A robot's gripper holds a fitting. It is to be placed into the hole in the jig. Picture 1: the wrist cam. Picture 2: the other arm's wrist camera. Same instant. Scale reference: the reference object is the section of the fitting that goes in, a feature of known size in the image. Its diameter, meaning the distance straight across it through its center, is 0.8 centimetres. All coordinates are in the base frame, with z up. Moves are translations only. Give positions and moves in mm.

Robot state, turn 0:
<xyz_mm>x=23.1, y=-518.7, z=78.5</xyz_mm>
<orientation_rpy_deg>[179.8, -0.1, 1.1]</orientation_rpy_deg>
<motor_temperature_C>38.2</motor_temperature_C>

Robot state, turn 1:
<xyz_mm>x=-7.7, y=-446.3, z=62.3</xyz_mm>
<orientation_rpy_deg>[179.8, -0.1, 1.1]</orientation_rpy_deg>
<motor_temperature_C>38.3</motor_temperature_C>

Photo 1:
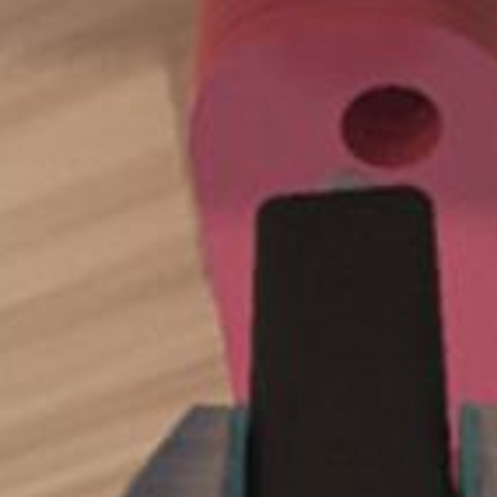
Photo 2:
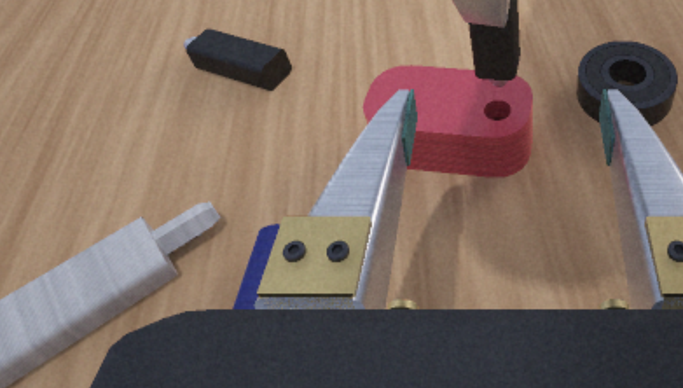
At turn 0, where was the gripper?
x=23.1, y=-518.7, z=78.5
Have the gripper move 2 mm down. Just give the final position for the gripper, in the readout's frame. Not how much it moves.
x=-7.7, y=-446.3, z=60.3
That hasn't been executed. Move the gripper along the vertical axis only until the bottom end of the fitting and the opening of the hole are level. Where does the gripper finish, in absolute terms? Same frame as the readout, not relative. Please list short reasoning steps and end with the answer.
Now at x=-7.7, y=-446.3, z=62.3
Move by x=0.0, y=0.0, z=-9.0
x: -7.7 + 0.0 = -7.7
y: -446.3 + 0.0 = -446.3
z: 62.3 - 9.0 = 53.3
Final answer: x=-7.7, y=-446.3, z=53.3
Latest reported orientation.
[179.8, -0.1, 1.1]
